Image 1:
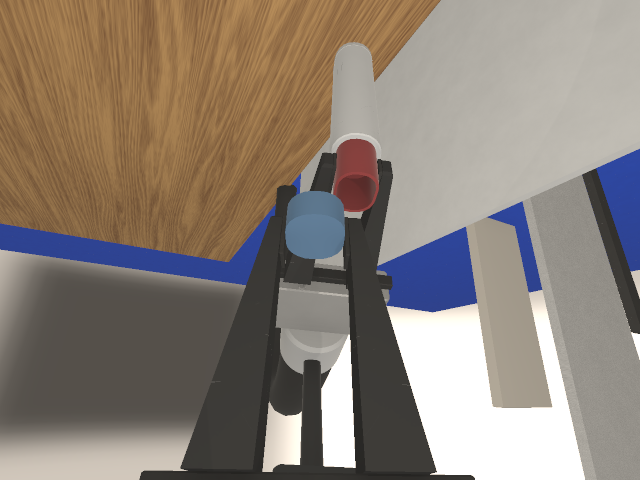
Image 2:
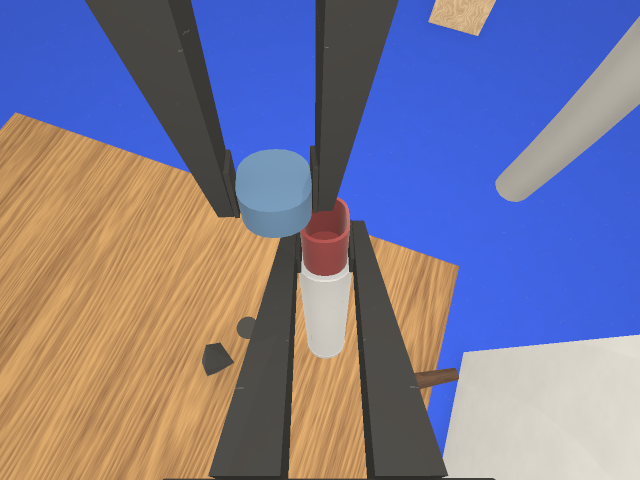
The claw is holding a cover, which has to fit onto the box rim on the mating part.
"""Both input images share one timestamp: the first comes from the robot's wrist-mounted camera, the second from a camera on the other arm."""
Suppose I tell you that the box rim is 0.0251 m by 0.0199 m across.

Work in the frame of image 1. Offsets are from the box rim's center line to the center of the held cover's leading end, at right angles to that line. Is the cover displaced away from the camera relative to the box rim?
Yes

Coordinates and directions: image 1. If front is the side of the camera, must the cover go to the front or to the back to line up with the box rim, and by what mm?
To the front, 2 mm.

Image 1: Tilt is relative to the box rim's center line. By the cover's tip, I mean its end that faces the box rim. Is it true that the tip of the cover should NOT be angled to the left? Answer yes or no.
yes

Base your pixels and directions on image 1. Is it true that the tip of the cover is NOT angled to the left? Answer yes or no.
no

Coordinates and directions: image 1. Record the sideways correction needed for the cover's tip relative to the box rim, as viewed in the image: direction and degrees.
Right, 2°

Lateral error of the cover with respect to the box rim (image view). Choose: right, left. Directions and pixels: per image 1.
Left

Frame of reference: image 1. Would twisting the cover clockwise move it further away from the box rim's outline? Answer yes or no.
No

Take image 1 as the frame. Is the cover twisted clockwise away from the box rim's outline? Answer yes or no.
No

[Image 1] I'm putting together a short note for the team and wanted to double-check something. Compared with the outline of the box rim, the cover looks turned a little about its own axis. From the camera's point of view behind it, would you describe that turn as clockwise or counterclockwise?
Counterclockwise
